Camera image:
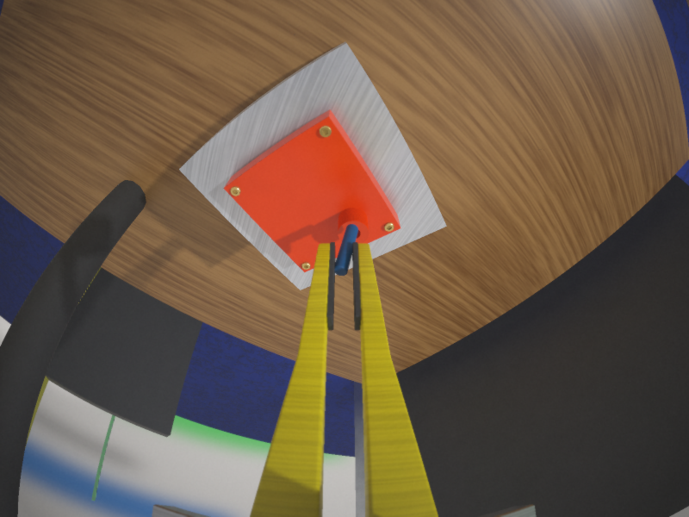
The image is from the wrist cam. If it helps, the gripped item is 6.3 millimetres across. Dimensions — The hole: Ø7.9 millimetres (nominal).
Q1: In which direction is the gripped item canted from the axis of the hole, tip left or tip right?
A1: right

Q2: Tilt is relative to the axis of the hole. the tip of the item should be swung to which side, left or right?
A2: left
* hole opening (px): x=353, y=233
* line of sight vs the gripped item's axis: 39°
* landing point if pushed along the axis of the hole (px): x=352, y=222
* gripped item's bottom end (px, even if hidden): x=352, y=228
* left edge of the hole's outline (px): x=346, y=233

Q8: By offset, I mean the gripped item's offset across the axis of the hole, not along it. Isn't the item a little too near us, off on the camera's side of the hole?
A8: Yes
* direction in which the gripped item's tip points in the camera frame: [0.19, -0.68, 0.70]

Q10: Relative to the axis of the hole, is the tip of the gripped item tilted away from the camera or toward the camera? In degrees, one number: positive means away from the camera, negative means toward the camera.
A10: -1

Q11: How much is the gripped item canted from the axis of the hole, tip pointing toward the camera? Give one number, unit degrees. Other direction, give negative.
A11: +1
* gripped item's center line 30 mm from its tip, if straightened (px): x=353, y=269
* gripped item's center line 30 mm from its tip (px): x=340, y=269
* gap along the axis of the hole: 5.3 mm
